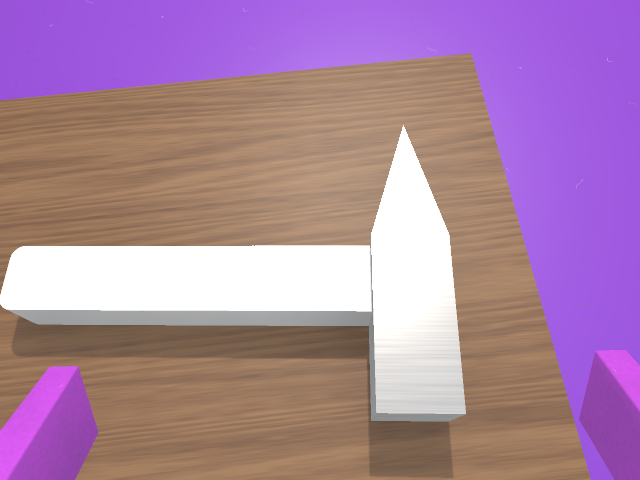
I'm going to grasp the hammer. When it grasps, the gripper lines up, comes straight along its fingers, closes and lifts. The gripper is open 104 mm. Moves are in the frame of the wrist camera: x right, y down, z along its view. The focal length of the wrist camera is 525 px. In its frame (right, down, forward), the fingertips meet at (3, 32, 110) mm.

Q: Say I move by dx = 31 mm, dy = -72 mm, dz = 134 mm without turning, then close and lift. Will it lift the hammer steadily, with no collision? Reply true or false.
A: false

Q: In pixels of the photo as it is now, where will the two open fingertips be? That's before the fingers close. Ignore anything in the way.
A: (281, 159) and (506, 151)
